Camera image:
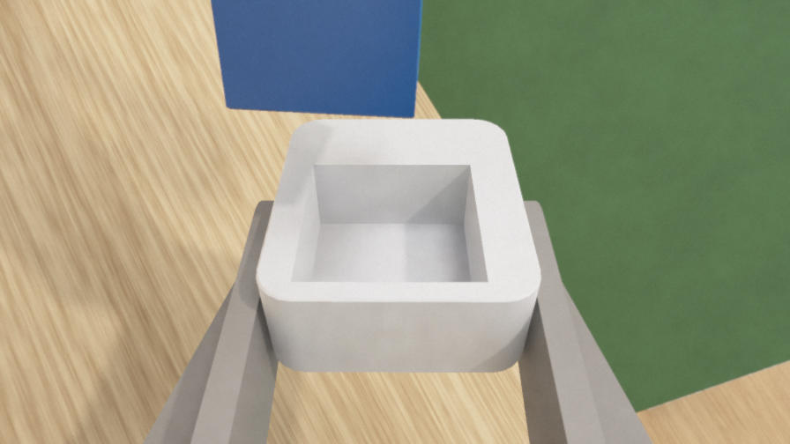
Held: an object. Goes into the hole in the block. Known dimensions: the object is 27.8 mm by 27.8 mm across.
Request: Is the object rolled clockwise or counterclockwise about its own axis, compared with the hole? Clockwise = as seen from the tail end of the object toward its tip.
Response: Clockwise
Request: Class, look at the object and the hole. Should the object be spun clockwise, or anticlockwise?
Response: anticlockwise
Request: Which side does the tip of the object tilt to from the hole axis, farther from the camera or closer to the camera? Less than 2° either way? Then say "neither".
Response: Closer
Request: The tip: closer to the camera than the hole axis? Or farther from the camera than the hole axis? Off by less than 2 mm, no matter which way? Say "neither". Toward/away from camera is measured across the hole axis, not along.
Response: Farther
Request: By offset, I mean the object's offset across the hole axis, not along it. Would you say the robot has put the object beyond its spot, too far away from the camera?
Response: Yes
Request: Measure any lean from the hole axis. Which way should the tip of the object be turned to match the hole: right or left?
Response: Right
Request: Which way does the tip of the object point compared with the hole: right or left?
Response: Left
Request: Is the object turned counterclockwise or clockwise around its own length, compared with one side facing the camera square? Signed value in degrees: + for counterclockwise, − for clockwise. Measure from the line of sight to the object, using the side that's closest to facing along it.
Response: -9.3
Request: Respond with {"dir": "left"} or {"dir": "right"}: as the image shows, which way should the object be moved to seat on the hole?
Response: {"dir": "right"}
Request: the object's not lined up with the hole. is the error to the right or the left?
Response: to the left
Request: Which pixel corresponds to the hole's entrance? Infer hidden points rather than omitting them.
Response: (390, 216)
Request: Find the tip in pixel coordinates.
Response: (334, 82)
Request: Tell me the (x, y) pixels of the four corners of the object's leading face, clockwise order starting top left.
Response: (274, 53), (416, 60), (411, 118), (230, 109)
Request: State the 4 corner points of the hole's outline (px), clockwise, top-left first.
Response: (313, 164), (470, 164), (488, 282), (290, 281)
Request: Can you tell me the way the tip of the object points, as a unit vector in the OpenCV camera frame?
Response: [-0.03, 0.83, 0.56]
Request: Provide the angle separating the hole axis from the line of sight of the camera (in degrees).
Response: 48.5°
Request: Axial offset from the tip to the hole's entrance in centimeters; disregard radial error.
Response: 2.28 cm
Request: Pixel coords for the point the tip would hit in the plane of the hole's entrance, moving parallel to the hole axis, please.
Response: (342, 188)
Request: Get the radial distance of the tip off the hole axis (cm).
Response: 1.24 cm
